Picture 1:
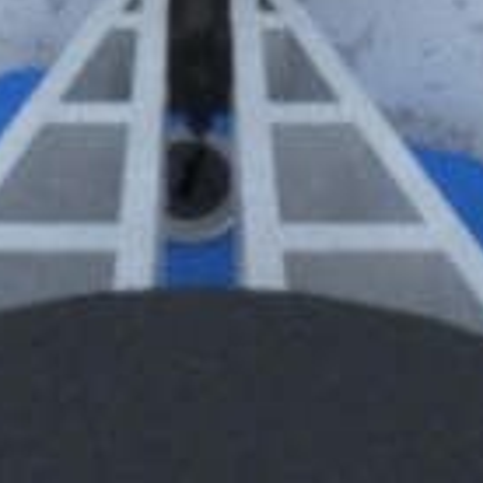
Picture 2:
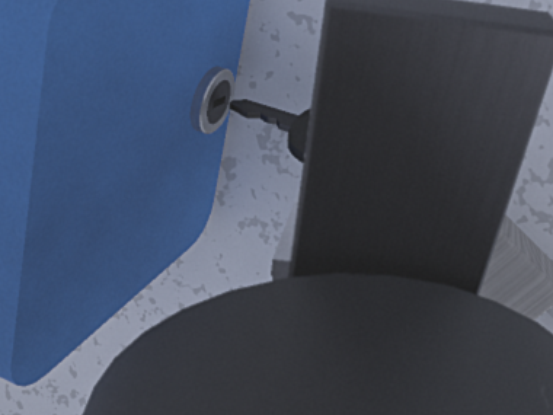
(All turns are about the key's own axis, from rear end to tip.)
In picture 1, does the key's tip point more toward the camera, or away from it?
Away
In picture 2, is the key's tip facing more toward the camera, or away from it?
Away
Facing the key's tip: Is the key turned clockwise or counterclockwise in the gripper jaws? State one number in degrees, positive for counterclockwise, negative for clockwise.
0
